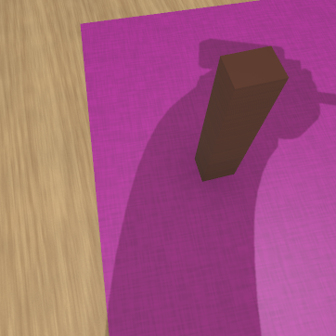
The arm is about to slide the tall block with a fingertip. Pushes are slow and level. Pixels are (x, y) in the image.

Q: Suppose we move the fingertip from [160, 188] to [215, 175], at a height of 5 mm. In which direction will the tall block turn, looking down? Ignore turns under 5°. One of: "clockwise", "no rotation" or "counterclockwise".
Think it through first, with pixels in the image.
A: In the image, it goes mostly right.
The center of mass is at [228, 129]. Projected to the push's height, it's at [215, 164].
The push's line passes below the center of mass.
Pushing right, below the center of mass, turns it counterclockwise.
Answer: counterclockwise
